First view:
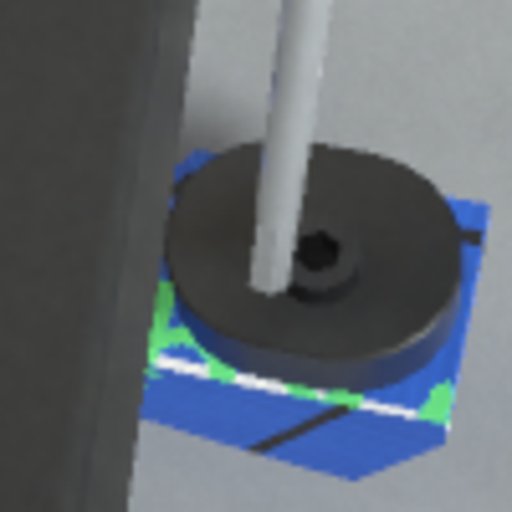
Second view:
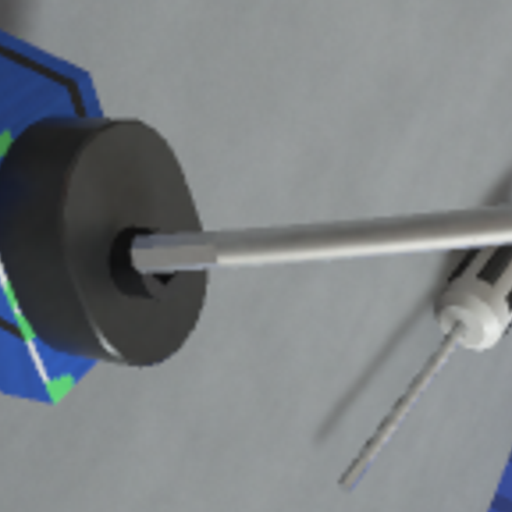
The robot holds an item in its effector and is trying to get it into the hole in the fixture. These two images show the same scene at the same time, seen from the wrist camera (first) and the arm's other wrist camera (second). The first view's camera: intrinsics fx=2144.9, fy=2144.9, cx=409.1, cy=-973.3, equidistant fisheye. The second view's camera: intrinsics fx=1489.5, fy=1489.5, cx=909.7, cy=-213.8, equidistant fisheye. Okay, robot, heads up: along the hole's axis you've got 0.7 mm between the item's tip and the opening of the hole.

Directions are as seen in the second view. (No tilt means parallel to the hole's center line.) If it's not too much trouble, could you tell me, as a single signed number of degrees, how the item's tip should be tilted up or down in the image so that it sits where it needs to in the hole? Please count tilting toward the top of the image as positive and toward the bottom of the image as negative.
+9°
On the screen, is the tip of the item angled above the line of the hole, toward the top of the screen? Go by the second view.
No
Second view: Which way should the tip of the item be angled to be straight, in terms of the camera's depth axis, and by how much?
Away from the camera, 18°
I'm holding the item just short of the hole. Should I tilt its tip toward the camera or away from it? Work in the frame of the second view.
Away from the camera.
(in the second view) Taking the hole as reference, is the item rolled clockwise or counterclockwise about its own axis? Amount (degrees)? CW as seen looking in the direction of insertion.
Unclear from this view: probably between 3° counterclockwise and 32° counterclockwise. A closer look or another angle would help.
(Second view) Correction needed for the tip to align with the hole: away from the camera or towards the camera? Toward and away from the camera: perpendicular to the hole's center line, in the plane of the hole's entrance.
away
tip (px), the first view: (268, 279)
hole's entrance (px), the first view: (317, 251)
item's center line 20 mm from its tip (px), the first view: (287, 144)
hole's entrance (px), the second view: (163, 265)
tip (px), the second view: (136, 254)
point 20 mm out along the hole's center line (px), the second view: (308, 278)
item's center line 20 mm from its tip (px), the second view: (309, 242)
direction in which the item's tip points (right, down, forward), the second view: [-0.98, 0.12, -0.13]
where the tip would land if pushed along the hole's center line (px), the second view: (132, 254)
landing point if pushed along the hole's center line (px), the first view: (268, 282)
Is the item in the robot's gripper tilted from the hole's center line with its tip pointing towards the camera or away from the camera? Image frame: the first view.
towards
